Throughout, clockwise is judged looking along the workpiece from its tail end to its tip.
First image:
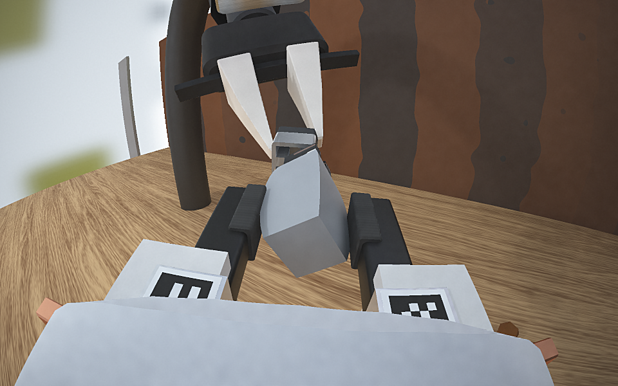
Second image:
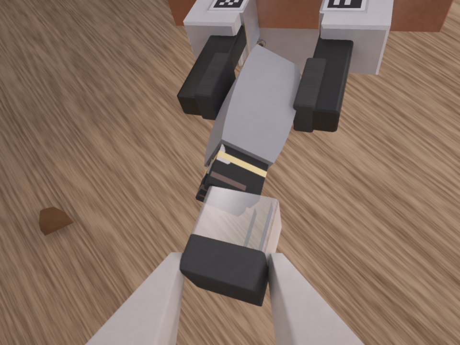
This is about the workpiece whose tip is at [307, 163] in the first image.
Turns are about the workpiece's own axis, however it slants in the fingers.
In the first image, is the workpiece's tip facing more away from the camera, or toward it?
away

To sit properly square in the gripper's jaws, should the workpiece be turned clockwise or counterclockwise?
clockwise
